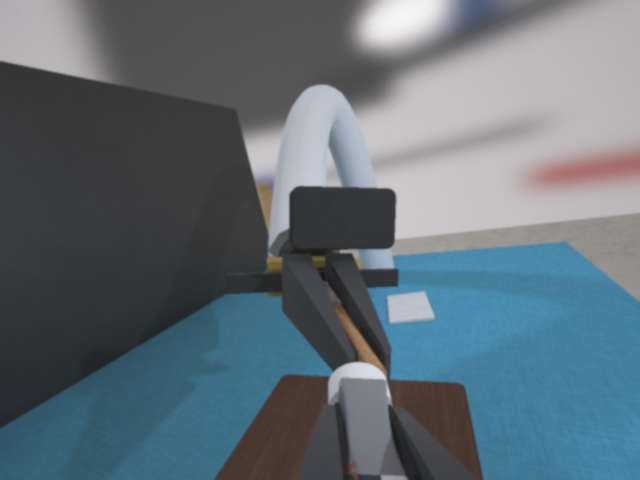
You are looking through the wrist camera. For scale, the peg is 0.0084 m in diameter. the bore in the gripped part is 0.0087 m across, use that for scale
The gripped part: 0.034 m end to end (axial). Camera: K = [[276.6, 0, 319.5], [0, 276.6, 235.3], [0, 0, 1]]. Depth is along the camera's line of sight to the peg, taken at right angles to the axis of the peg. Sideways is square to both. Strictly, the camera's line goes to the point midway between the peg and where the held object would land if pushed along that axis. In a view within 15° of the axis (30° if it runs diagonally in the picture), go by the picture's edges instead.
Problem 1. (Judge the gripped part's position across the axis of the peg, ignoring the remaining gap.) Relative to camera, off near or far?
Near

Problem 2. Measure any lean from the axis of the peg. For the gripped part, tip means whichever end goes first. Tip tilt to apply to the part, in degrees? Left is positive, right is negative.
+15.6°

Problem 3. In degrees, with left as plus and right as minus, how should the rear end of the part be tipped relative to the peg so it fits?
-15.6°

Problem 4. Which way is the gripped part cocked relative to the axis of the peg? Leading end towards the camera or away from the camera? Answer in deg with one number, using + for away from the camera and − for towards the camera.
-6.0

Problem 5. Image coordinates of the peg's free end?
(375, 377)

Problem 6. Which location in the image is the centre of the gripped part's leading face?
(357, 384)

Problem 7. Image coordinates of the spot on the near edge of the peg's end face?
(370, 367)

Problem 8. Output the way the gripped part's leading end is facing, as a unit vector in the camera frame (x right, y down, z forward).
[0.02, -0.33, 0.94]

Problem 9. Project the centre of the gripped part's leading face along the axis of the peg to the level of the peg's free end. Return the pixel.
(354, 379)

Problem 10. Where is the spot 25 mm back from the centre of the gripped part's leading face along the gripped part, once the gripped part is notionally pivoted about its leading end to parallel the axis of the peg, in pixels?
(389, 453)
